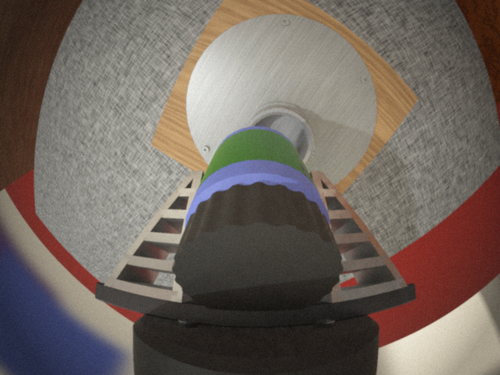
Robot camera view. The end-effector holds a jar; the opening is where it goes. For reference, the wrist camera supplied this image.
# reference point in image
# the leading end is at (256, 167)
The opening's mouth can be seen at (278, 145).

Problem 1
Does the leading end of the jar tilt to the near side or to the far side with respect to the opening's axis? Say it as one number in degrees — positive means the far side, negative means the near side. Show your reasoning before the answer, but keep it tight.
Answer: If it were straight, the jar would be seen about 24° from end-on
It's seen about 25° from end-on
Its tail end leans 25 - 24 = 1° to the far side, so its leading end points to the near side
Answer: -1
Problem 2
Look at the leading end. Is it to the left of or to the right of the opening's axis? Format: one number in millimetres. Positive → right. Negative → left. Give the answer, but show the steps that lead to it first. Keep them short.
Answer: Leading end at (256, 167), opening at (278, 145)
Gap along the axis ≈ 45.3 mm
Pushed straight in, it lands at (263, 140)
Its miss has a component of 15.2 px left
Scale that way ≈ 1.56 px/mm
Offset = 15.2 / 1.56 = 9.7 mm
Answer: -9.7
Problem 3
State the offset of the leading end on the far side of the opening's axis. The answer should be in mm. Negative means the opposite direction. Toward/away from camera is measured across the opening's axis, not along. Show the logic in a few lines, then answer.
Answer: Leading end at (256, 167), opening at (278, 145)
Gap along the axis ≈ 45.3 mm
Pushed straight in, it lands at (263, 140)
Its miss has a component of 3.2 px to the near side
Scale that way ≈ 1.48 px/mm
Offset = 3.2 / 1.48 = 2.2 mm
Answer: -2.2
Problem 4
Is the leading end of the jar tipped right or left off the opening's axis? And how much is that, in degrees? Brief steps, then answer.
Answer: Leading end at (256, 167)
50 mm back along its center line: (257, 261)
If it were straight, that would be at (233, 255)
The difference has a component of 24.6 px right
At about 4.41 px/mm, that's 24.6 / 4.41 = 5.6 mm
Its tail end leans asin(5.6 / 50) = 6° that way, so its leading end points left
Answer: 6° left
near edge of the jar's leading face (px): (260, 130)
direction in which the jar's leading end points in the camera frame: [0.02, -0.51, 0.86]
